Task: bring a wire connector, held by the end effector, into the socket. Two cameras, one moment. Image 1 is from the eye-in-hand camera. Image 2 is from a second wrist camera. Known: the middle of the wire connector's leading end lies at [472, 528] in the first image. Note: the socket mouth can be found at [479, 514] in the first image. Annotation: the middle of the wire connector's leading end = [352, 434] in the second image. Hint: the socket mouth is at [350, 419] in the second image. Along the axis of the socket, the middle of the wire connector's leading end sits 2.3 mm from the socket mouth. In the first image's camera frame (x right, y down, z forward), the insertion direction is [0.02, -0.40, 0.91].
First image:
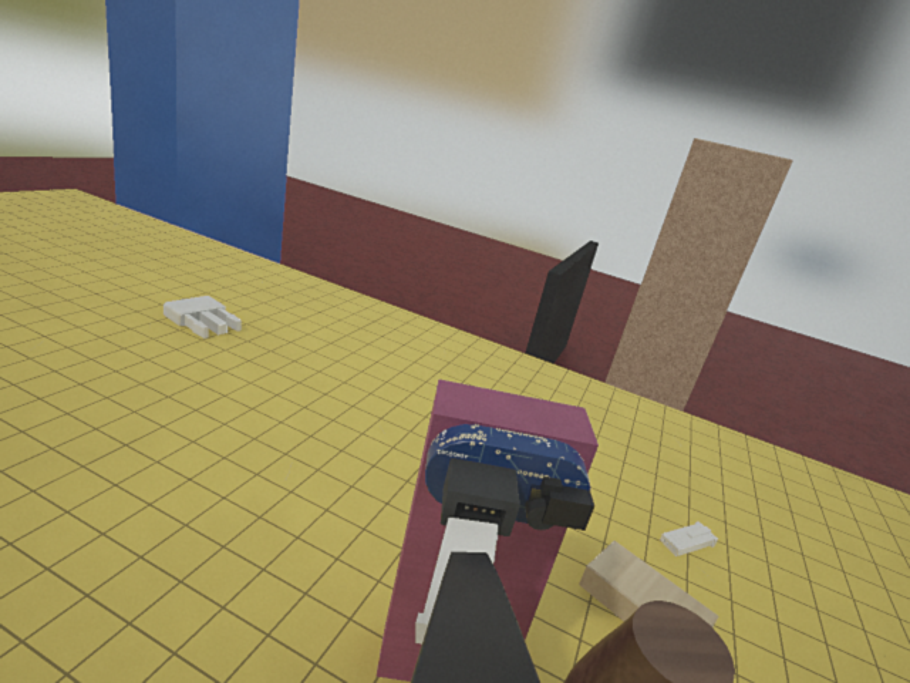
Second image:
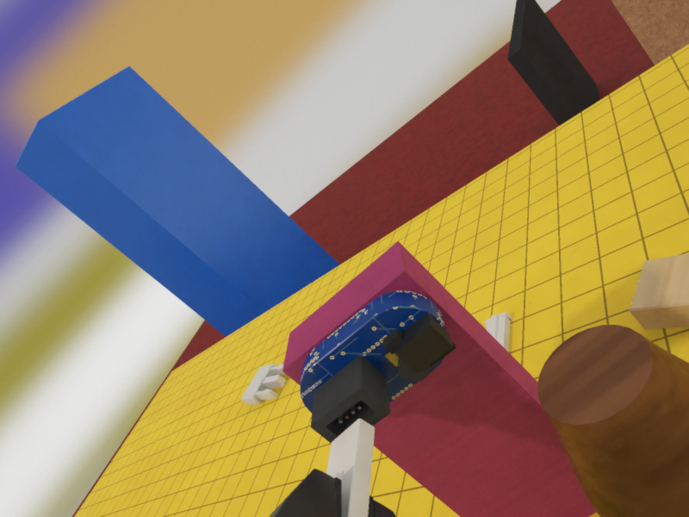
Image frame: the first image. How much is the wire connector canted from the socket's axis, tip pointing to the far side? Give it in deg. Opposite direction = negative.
2
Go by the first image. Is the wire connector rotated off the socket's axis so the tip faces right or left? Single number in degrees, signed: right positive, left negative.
8
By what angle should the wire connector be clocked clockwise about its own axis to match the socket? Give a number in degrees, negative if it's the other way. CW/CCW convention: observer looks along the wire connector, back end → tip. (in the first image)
9
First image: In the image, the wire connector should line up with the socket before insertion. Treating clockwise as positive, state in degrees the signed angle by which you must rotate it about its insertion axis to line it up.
+9°
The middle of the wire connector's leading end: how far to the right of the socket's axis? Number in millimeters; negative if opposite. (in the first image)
-1.6
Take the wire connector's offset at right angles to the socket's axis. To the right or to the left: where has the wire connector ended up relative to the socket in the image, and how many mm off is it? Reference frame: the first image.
To the left, 1.6 mm
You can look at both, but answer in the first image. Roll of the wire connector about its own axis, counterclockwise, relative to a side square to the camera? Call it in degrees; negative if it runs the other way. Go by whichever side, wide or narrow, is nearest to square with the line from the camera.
6
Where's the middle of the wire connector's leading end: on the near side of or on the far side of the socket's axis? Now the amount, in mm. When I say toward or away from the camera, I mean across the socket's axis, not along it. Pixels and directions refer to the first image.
far side, 1.8 mm
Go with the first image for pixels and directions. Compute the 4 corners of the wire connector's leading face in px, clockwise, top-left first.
[448, 516], [498, 523], [496, 539], [448, 532]
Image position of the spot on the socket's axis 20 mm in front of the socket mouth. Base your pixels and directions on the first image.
[480, 587]
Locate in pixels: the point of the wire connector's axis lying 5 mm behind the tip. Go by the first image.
[469, 544]
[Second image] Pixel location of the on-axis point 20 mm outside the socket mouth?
[349, 491]
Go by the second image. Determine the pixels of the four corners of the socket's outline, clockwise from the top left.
[325, 426], [361, 399], [375, 412], [339, 438]
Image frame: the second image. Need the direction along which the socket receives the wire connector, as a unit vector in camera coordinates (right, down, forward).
[0.01, -0.42, 0.91]
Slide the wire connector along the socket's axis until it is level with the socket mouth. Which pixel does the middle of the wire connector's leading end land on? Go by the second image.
[352, 427]
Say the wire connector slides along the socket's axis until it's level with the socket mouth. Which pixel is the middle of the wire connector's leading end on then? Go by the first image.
[472, 520]
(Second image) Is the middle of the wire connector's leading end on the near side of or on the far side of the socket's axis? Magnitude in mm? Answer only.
far side, 2.3 mm
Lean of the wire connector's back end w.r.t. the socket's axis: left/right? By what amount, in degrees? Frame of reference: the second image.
left, 6°
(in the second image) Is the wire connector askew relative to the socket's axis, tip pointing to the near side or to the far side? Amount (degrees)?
near side, 5°
